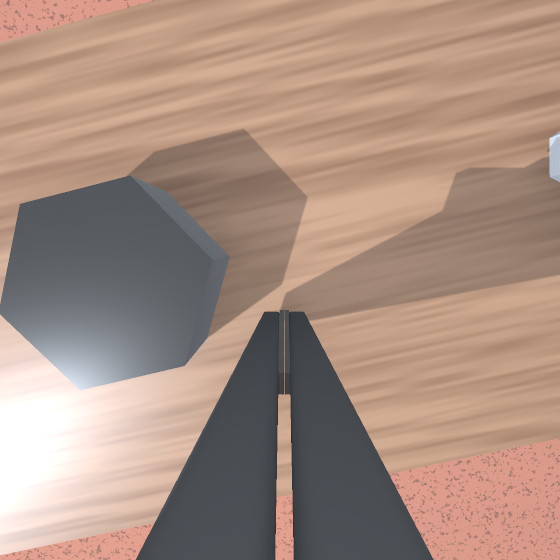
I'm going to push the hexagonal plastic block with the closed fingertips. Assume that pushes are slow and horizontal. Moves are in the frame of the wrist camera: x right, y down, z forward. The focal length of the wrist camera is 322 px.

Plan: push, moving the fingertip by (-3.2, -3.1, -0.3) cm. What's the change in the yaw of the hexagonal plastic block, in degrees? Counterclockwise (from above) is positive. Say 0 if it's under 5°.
18

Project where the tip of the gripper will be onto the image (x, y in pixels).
(201, 241)

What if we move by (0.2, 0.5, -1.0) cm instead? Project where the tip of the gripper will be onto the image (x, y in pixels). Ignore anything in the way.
(291, 337)

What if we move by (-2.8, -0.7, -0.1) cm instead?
(212, 303)
